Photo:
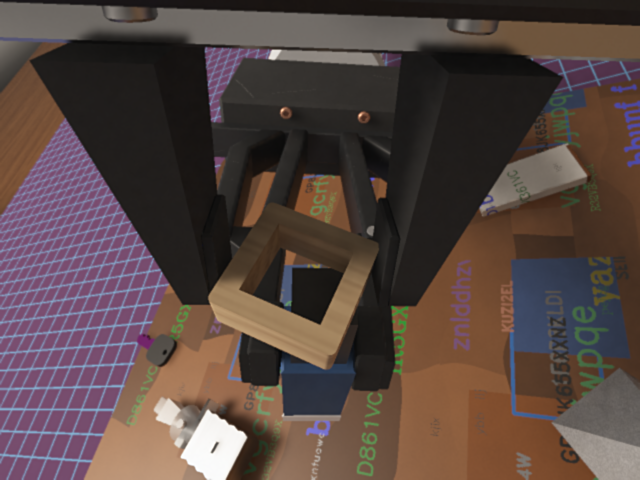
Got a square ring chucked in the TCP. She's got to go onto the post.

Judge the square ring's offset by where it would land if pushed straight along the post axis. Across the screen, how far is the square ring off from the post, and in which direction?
5.1 mm to the left

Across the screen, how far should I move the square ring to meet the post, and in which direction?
5.1 mm to the right

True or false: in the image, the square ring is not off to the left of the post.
False

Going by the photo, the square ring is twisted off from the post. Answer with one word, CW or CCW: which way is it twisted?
CW

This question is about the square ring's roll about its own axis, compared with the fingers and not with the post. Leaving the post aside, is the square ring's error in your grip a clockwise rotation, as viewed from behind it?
Yes

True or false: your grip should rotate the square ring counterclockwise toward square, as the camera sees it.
True

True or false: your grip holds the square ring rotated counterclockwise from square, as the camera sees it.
False

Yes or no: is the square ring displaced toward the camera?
Yes

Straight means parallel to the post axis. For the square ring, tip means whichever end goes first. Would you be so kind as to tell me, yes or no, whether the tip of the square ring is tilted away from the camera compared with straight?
Yes

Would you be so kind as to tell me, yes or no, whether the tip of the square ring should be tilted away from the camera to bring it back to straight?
No

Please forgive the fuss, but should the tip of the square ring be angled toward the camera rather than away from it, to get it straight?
Yes
